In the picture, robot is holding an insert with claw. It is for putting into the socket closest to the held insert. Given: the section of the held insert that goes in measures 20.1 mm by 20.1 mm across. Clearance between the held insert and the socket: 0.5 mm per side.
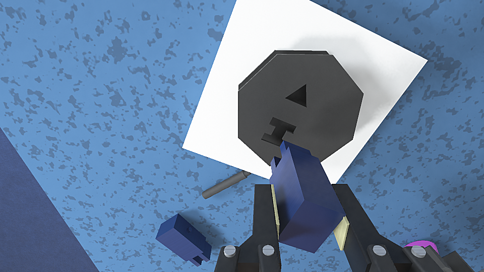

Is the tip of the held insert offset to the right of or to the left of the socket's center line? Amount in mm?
right, 3 mm
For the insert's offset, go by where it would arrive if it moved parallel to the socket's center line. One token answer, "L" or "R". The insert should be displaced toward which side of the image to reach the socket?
L
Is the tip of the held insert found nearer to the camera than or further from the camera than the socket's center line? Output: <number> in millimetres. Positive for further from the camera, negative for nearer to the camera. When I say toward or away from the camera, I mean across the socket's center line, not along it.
6
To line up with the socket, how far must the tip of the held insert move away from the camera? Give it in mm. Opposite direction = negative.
-6
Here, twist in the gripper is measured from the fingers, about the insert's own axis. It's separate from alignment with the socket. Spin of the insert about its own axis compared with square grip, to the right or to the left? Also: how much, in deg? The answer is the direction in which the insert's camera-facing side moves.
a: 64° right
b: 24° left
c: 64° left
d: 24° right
d
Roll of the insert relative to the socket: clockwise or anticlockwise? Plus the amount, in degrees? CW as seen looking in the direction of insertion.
0°
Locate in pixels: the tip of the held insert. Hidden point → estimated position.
(289, 156)
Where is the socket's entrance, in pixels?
(279, 133)
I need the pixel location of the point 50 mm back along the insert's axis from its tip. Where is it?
(303, 205)
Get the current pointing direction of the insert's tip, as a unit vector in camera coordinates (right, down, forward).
[0.02, -0.46, 0.89]
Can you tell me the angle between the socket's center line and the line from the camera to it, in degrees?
28°
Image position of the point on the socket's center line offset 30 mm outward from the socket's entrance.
(283, 153)
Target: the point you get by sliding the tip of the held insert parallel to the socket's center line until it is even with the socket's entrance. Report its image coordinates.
(284, 139)
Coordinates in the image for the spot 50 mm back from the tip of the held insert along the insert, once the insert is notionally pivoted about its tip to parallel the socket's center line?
(303, 205)
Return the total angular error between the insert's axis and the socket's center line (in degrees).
0°
